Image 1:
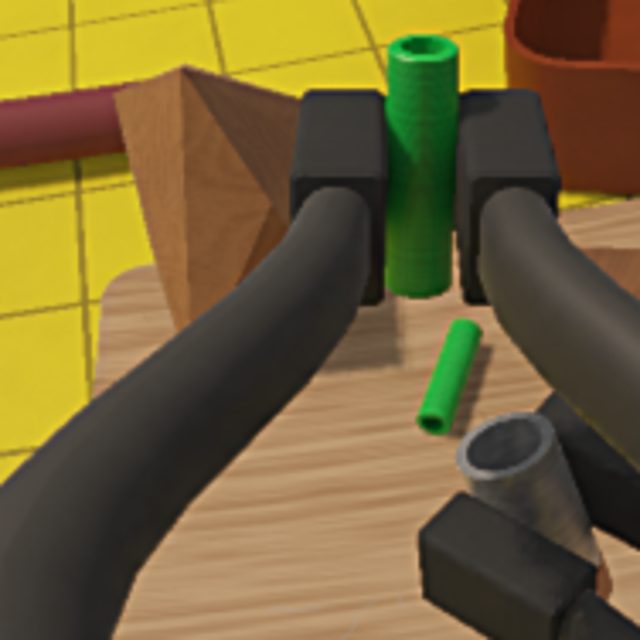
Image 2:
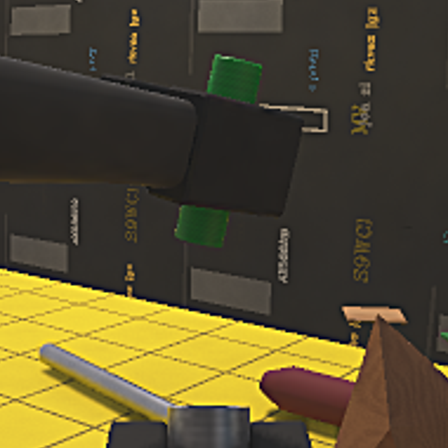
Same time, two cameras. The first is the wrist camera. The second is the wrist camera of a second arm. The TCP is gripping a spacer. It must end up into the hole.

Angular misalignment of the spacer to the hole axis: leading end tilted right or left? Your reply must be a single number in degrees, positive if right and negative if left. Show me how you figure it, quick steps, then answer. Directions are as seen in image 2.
Leading end at x=198, y=240
20 mm back along its center line: x=228, y=106
If it were straight, that would be at x=198, y=109
The difference has a component of 29.9 px right
At about 6.82 px/mm, that's 29.9 / 6.82 = 4.4 mm
Its back end leans asin(4.4 / 20) = 13° that way, so its leading end points left
Final answer: -13
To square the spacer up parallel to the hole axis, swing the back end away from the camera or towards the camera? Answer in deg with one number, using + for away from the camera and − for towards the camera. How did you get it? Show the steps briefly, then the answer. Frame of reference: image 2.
If it were straight, the spacer would be seen about 99° from end-on
It's seen about 83° from end-on
Its back end leans 99 - 83 = 16° towards the camera, so its leading end points away from the camera
Final answer: 16
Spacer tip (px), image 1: x=418, y=281
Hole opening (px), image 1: x=504, y=444
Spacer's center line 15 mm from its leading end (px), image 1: x=421, y=154
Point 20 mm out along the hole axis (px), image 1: x=447, y=305
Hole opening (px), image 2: x=208, y=406
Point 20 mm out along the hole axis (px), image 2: x=208, y=267
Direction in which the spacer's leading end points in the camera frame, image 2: [-0.21, 0.96, 0.19]
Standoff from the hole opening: 24.0 mm
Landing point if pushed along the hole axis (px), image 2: x=198, y=406
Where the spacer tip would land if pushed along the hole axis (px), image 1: x=489, y=451
